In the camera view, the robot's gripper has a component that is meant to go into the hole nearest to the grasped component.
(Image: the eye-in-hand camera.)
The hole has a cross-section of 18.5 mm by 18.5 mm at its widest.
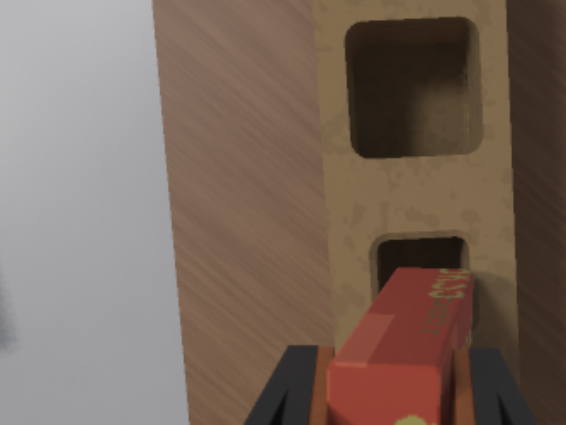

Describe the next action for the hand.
Swing the component's rear end 7° right and 5° toward the top of the picture, pivoting on its tip. Turn it 4° counterclockwise, as seen from its rear end. Move the component 1.7 mm left and 3.7 mm toward the top of the picture. Then push it straight in.
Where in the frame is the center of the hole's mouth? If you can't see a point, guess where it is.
(424,285)
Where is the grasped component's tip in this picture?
(433,306)
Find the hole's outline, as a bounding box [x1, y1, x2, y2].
[375, 236, 473, 334]
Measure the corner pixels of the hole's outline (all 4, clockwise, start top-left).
(375,241), (469,236), (473,329), (380,334)
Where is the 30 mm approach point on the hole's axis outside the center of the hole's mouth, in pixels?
(428,301)
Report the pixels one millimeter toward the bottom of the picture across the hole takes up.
5.0
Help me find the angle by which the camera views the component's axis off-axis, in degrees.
13°
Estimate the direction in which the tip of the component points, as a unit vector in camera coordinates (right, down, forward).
[0.10, -0.26, 0.96]
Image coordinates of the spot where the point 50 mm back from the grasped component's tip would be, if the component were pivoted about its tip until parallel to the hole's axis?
(444,342)
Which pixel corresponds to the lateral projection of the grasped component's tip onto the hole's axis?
(425,287)
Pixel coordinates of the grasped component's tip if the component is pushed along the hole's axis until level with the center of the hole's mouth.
(432,304)
